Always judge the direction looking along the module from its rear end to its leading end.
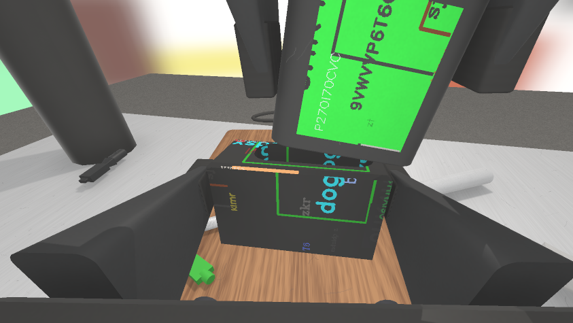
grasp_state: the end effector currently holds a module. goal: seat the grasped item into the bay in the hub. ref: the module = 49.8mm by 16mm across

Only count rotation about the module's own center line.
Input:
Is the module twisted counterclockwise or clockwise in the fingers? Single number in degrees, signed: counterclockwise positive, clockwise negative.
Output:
6
